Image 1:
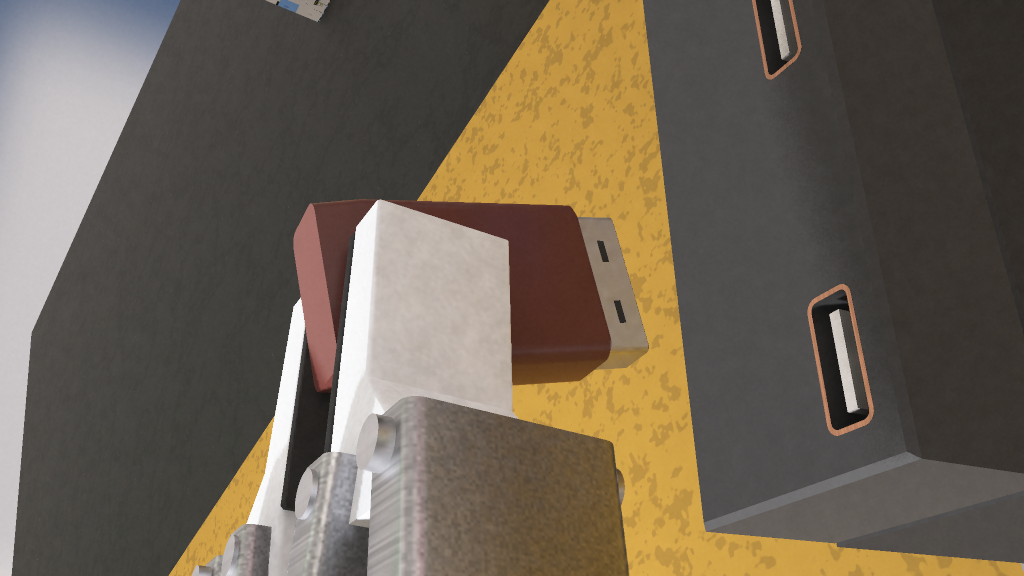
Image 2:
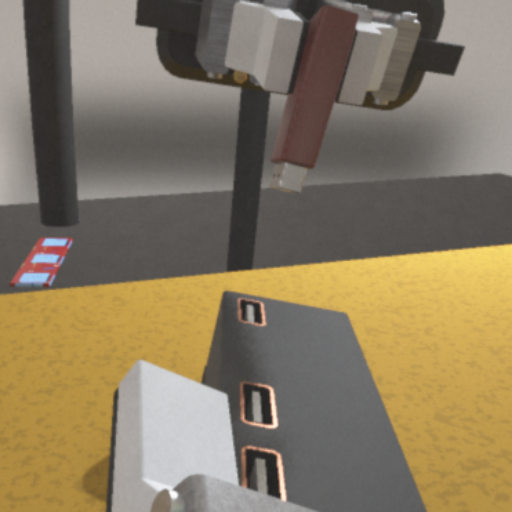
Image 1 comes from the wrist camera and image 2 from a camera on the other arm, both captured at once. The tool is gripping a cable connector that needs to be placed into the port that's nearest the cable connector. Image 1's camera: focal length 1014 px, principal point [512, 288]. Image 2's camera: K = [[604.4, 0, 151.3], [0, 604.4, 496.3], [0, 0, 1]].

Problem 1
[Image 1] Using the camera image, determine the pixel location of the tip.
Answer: [618, 292]

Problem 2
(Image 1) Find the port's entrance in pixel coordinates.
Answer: [839, 358]

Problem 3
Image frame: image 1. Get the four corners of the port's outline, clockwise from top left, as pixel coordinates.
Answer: [810, 306], [845, 286], [870, 417], [832, 432]

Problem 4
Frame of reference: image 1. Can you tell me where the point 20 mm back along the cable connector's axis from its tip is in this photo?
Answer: [484, 294]

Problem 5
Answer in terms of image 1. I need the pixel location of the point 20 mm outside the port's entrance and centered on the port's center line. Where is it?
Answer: [733, 338]

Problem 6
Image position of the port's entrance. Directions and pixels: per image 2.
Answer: [251, 311]

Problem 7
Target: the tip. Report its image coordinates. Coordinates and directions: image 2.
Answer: [283, 190]

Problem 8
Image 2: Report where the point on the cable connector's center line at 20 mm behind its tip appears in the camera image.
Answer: [306, 112]

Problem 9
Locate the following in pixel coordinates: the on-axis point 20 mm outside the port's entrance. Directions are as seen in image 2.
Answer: [266, 251]

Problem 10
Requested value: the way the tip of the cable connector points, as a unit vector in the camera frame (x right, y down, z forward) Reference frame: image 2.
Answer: [-0.21, 0.86, 0.46]

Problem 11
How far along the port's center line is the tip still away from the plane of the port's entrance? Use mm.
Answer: 39.1 mm

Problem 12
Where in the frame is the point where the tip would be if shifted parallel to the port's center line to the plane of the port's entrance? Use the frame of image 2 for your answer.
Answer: [251, 315]

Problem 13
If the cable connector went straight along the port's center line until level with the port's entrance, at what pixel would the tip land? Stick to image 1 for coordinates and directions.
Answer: [835, 337]

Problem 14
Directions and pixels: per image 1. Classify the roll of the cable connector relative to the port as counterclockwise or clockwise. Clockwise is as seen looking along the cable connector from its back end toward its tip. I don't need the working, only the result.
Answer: Counterclockwise

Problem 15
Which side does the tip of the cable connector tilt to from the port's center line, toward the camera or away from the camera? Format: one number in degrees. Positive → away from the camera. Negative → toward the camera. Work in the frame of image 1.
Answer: 3

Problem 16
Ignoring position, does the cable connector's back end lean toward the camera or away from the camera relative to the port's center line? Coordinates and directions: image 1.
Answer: Toward

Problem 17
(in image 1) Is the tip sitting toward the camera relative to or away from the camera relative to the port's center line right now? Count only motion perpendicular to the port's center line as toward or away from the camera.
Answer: Away

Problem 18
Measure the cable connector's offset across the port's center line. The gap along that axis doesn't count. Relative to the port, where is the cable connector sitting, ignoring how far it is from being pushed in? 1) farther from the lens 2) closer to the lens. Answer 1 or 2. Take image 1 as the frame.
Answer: 1

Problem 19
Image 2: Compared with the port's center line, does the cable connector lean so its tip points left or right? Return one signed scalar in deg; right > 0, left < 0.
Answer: -1

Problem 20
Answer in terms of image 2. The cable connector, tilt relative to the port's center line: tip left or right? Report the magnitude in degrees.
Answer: 1° left
